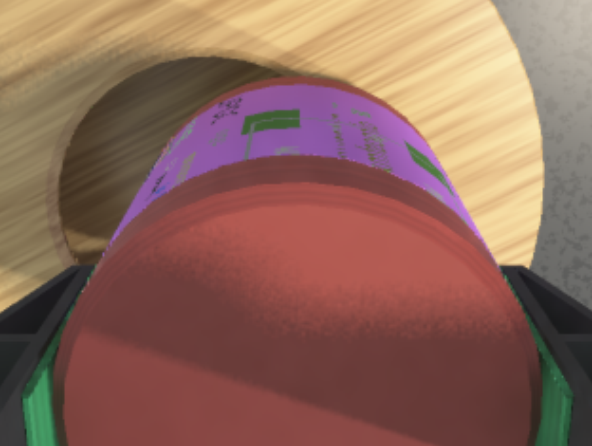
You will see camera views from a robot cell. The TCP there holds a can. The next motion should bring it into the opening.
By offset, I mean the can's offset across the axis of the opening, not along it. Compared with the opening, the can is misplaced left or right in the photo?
Right
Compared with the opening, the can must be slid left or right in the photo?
Left
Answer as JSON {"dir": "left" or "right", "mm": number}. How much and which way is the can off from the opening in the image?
{"dir": "right", "mm": 18}
